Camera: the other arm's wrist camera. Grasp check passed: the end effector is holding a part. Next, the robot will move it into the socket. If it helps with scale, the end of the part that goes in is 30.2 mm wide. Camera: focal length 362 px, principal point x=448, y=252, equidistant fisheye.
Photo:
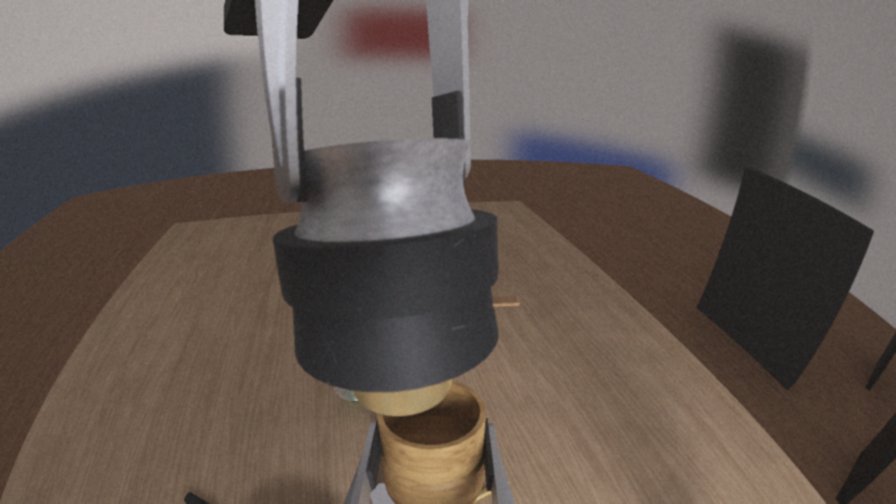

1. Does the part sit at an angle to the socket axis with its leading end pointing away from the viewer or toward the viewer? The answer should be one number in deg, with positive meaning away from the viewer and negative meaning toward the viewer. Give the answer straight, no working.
-3.8
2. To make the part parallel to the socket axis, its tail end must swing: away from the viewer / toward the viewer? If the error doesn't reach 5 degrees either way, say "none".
none
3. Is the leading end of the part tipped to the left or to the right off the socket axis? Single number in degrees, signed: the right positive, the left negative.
+2.5
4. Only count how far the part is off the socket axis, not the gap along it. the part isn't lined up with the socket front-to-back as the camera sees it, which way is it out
forward, toward the camera
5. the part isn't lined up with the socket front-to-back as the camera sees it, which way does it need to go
back, away from the camera
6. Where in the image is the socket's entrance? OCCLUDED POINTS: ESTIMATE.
x=431, y=409
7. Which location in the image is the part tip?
x=402, y=386
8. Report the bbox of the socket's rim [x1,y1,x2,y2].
[382, 380, 480, 444]
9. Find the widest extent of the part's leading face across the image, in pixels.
93 px
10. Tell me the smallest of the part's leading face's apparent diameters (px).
52 px
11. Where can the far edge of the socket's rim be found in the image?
x=428, y=380
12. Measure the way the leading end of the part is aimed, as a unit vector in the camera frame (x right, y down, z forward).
[0.05, 0.97, 0.24]
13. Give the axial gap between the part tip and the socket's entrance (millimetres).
17.5 mm
